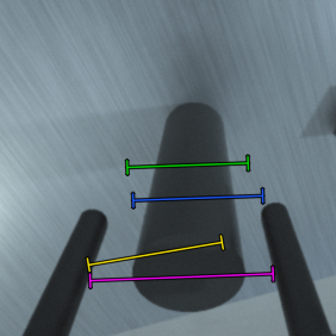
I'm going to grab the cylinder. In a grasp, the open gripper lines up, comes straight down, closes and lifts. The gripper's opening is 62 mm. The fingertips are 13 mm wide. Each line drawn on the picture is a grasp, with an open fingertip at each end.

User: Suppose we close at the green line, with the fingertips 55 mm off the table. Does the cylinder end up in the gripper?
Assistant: Yes
